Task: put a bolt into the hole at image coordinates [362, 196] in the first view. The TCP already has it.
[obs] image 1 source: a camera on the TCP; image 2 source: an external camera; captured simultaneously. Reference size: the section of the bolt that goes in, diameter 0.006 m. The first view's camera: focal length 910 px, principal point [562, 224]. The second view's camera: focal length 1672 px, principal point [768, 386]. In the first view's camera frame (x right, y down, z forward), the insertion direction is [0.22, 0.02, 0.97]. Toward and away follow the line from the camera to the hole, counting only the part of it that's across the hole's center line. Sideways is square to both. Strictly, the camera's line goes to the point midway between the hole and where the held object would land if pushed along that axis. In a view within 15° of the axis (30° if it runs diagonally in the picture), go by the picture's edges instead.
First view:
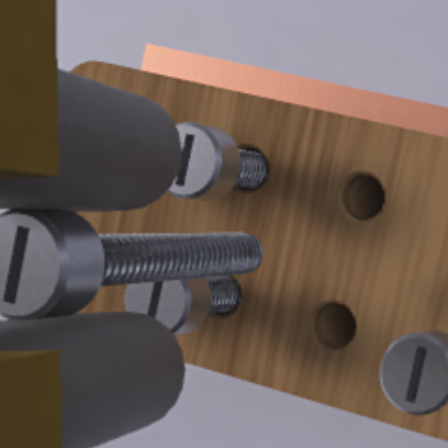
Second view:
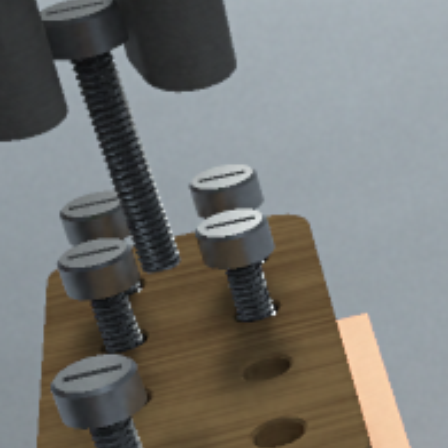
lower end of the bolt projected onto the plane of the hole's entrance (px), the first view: [306, 252]
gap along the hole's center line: 17.2 mm
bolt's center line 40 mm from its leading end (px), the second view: [75, 11]

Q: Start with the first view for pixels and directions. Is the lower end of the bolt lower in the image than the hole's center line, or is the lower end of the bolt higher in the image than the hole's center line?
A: lower

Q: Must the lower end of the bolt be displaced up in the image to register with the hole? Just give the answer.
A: yes
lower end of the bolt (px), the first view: [246, 253]
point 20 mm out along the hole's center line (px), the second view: [232, 251]
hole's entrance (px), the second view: [266, 367]
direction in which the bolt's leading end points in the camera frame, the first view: [0.23, 0.00, 0.97]
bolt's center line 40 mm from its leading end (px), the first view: [20, 264]

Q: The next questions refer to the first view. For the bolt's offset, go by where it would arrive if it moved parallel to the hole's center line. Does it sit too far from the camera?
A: Yes.
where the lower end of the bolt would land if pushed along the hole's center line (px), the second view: [192, 362]

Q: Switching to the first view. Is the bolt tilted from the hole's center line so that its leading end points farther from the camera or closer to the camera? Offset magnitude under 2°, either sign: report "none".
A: none
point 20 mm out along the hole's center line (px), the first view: [298, 189]
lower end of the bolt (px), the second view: [161, 265]
